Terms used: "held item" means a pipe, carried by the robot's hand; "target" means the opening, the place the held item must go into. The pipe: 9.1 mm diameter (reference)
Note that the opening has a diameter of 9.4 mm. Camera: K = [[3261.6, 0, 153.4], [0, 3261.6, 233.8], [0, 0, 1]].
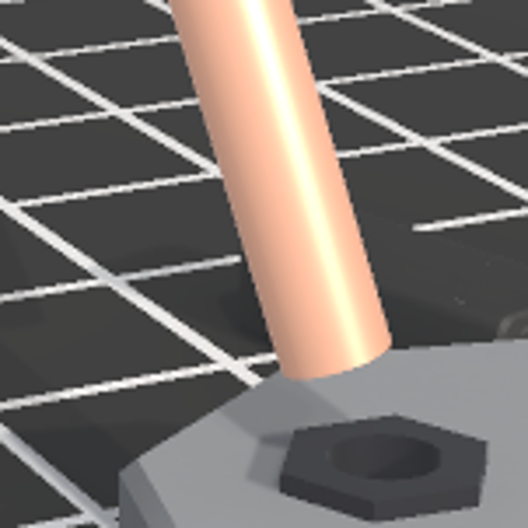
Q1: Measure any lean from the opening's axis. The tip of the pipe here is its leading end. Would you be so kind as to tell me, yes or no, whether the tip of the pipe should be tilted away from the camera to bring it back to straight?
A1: Yes

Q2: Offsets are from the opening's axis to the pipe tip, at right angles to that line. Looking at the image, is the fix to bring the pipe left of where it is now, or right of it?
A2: The fix is to bring it right.

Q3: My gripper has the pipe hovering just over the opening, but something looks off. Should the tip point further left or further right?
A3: Further left.

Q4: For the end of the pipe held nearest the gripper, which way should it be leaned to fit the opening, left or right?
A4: right
